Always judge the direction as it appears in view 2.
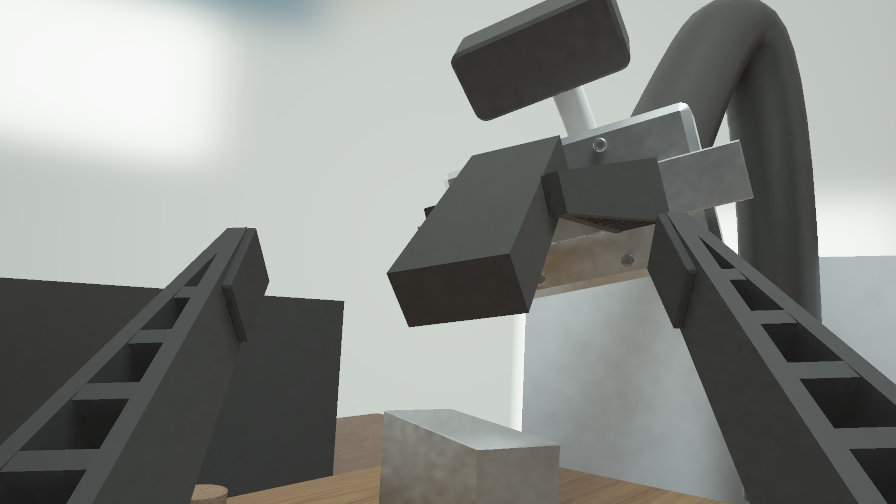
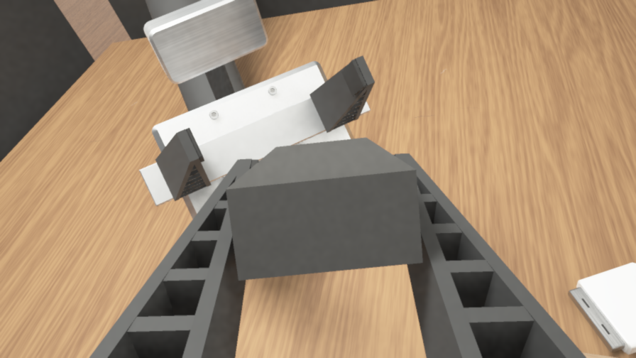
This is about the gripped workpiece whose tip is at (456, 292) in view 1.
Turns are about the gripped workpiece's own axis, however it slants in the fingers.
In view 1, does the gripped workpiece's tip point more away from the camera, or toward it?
toward
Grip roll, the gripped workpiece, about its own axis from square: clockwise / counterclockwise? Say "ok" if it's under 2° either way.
counterclockwise
